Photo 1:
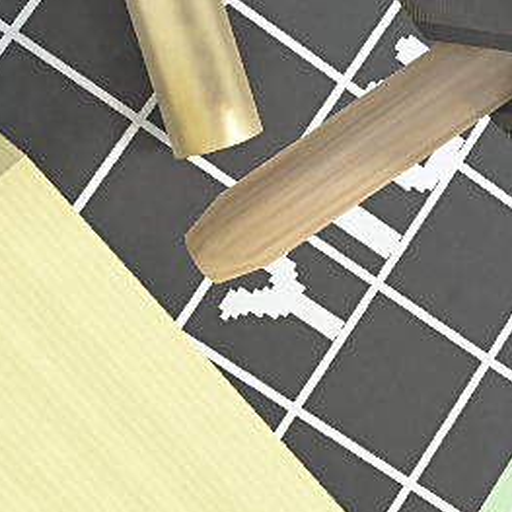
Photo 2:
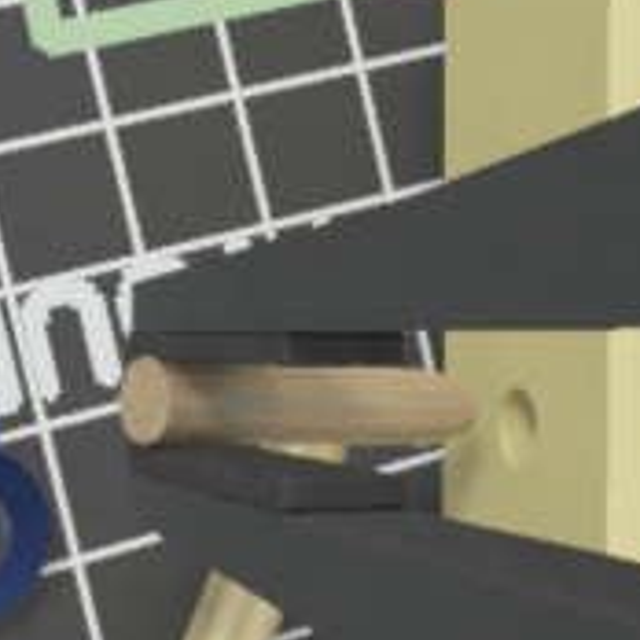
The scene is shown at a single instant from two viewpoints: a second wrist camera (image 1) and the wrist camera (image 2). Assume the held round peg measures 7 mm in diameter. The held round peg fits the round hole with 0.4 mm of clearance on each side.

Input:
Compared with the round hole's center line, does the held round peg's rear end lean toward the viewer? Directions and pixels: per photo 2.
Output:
Yes
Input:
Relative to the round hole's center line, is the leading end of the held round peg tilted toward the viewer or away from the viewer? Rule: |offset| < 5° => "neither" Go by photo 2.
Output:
Away
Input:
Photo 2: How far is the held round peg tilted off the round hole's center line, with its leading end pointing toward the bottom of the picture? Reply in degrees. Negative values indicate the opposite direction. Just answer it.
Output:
+1.4
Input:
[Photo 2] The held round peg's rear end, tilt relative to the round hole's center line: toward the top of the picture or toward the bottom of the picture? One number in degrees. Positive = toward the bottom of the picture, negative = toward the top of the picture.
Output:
-1.4
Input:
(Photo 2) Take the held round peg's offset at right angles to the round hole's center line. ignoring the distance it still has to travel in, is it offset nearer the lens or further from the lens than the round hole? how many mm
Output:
further from the lens, 1.4 mm
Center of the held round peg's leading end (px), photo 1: [203, 258]
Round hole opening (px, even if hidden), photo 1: [140, 289]
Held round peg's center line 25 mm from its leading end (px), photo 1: [454, 84]
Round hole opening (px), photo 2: [517, 428]
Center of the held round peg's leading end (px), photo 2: [458, 408]
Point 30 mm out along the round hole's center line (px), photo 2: [210, 433]
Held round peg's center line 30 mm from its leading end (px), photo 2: [207, 402]
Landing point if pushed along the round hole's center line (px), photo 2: [510, 408]
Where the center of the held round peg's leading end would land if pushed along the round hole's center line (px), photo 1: [153, 303]
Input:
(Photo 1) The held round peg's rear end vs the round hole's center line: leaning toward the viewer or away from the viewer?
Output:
Toward
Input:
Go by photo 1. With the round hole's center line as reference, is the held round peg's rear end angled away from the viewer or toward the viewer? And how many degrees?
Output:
Toward, 20.7°
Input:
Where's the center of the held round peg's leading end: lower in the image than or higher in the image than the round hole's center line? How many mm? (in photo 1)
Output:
Lower, 1.5 mm
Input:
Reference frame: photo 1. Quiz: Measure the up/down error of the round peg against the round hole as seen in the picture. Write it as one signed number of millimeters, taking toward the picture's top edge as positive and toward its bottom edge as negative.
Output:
-1.5 mm
